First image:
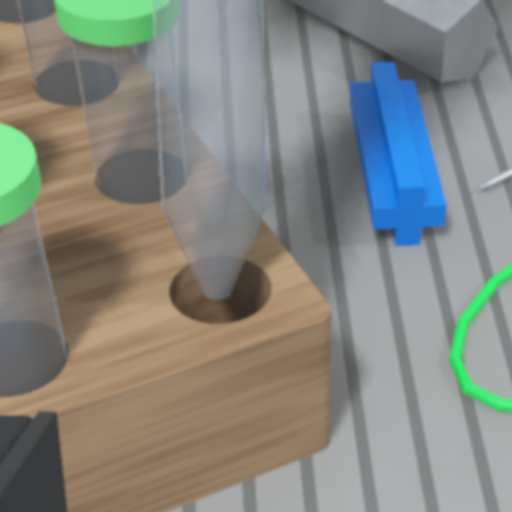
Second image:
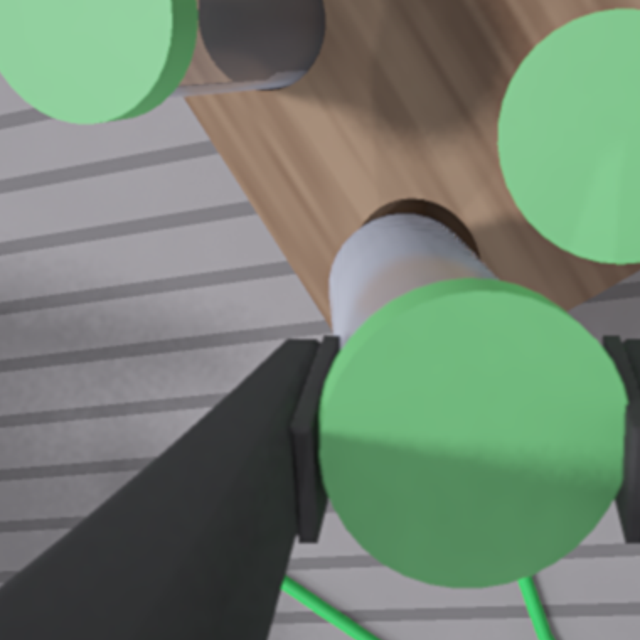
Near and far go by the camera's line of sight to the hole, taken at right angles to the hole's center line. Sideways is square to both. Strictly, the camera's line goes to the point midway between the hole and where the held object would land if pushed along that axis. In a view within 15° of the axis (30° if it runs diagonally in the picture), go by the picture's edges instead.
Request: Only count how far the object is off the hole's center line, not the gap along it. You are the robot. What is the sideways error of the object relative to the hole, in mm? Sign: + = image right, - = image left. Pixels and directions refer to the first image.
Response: -1.0 mm
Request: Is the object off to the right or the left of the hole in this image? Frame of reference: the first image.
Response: The left
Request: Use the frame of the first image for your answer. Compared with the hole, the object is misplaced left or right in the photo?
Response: Left
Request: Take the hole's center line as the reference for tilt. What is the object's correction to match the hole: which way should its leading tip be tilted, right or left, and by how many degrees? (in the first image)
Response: Right, 3 degrees
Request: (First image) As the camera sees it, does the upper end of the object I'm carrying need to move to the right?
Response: No
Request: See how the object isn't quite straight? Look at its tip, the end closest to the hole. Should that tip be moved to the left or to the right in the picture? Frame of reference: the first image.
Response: Right
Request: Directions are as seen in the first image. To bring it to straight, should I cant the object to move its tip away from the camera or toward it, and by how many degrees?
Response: Tip away from the camera, 24°
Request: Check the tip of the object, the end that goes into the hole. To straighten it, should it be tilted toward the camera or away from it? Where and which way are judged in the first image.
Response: Away from it
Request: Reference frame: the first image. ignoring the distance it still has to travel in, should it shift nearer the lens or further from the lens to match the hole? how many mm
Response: further from the lens, 3.9 mm
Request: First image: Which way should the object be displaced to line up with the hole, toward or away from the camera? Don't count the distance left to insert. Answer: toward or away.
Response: away
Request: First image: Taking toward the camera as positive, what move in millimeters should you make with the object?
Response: -3.9 mm
